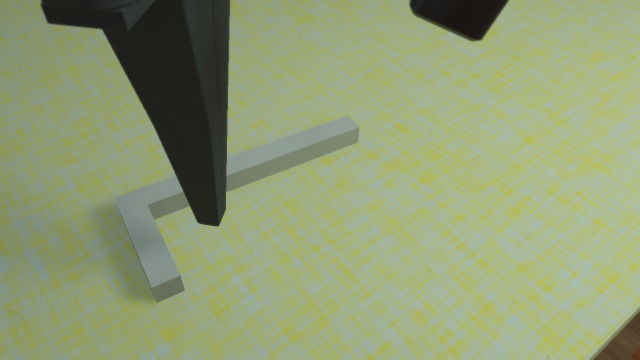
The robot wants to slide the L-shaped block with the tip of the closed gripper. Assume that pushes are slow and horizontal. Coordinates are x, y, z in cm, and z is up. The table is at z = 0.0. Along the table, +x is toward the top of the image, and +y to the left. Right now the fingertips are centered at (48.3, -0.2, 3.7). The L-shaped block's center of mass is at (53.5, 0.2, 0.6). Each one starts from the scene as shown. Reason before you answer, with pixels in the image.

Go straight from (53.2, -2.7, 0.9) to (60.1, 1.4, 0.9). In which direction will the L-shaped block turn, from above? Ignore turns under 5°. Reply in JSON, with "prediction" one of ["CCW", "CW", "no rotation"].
Center of mass: (225, 186)
Path: (273, 187) to (220, 114)
Looking along the push, its line passes 2.4 cm right of the center of mass.
Pushing on the right turns it counterclockwise.
Answer: {"prediction": "CCW"}

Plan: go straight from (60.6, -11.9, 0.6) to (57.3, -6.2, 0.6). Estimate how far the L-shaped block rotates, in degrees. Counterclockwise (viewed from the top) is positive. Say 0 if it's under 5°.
Center of mass: (225, 186)
Path: (415, 114) to (332, 145)
Looking along the push, its line passes 0.1 cm right of the center of mass.
That leaves almost no lever to turn it.
Answer: 0

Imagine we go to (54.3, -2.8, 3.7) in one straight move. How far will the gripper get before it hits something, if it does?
Path of the gripper's tip: (212, 218) to (275, 138)
Height above the table: 3.7 cm to 3.7 cm
Nothing is in the way.
Answer: All the way
